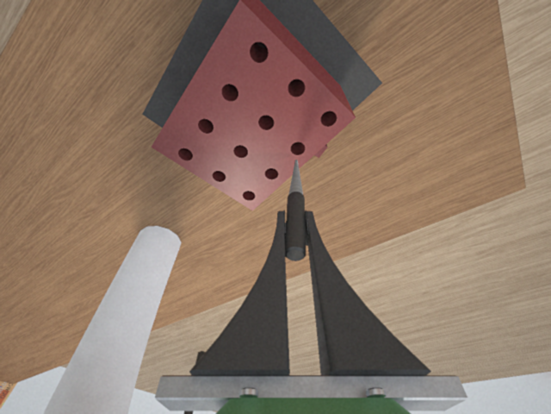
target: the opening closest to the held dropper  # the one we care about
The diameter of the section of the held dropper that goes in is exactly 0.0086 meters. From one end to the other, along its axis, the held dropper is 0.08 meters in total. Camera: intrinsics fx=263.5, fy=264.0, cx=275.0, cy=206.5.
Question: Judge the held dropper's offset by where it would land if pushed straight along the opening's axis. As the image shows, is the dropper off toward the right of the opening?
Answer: No
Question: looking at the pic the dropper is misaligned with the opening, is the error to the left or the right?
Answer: to the left
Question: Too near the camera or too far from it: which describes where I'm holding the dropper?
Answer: Too far from it.
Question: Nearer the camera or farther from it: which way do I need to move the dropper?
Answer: Nearer the camera.
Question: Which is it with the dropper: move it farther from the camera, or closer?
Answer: Move it closer to the camera, 4.1 mm.
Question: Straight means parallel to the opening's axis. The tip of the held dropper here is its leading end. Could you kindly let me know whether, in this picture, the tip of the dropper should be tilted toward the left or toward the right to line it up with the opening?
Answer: The tip should be tilted toward the left.
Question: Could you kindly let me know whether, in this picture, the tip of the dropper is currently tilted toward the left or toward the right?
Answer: The tip is tilted toward the right.
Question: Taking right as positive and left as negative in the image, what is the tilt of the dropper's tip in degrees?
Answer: 2°
